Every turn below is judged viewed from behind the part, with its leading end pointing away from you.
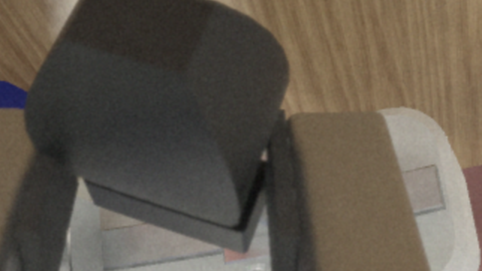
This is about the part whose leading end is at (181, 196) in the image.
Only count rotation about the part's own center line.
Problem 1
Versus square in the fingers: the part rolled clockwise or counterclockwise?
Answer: clockwise
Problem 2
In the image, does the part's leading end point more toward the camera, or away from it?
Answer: away
